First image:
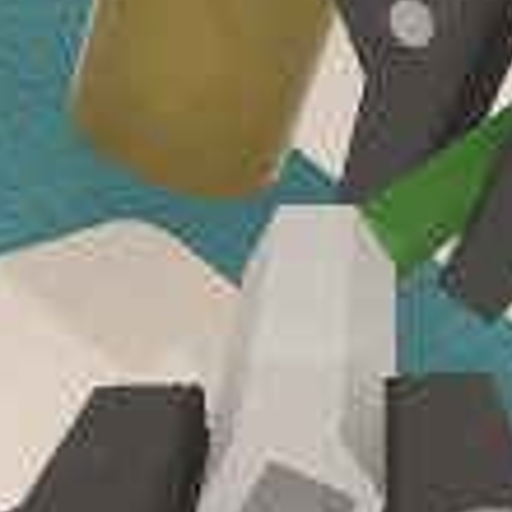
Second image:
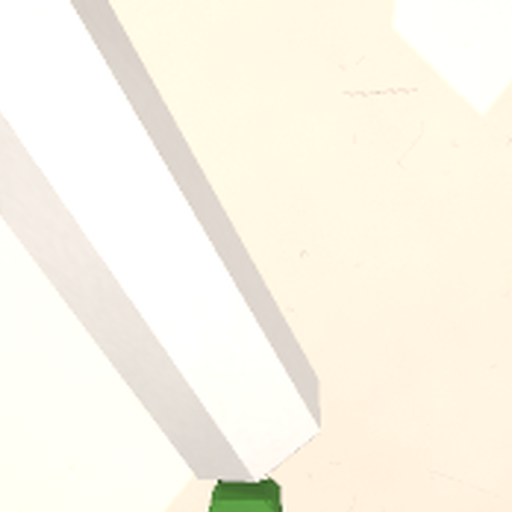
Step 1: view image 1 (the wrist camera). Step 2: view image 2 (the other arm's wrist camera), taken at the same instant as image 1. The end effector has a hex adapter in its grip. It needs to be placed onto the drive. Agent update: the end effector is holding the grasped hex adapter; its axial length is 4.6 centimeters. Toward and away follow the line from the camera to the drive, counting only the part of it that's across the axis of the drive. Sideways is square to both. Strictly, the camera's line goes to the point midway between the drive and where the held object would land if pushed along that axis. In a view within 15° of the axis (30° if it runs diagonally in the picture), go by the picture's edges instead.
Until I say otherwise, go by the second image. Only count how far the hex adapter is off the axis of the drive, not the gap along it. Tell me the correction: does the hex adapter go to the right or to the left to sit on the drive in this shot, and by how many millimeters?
To the left, 2 millimeters
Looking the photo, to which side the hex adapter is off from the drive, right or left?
Right
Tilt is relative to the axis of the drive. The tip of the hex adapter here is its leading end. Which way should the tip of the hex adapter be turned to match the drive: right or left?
Left
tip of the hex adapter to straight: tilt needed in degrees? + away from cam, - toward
-13°
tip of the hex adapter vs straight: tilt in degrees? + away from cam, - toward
+13°
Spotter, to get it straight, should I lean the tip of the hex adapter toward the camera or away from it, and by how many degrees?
Toward the camera, 13°
